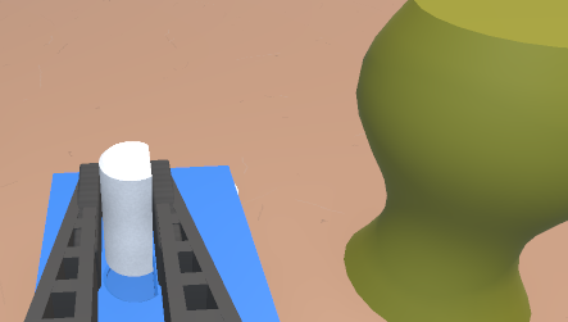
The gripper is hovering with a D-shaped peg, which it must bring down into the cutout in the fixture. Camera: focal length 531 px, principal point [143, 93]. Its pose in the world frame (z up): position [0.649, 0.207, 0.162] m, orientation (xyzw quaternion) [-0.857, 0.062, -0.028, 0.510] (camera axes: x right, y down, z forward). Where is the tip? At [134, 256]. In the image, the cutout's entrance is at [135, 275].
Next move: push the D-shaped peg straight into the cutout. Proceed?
Yes. It's lined up and straight, so guide it straight in.
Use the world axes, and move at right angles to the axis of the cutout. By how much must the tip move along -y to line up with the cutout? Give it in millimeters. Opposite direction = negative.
-0.4
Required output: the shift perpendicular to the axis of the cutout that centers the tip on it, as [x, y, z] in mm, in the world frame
[0.2, 0.4, 0.0]
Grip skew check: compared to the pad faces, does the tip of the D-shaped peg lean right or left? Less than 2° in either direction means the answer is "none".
none
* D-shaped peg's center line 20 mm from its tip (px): [132, 206]
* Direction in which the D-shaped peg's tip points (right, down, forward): [0.02, 0.88, 0.48]
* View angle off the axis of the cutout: 43°
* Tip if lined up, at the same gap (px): [135, 255]
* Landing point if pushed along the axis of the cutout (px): [135, 276]
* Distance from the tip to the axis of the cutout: 0.4 mm
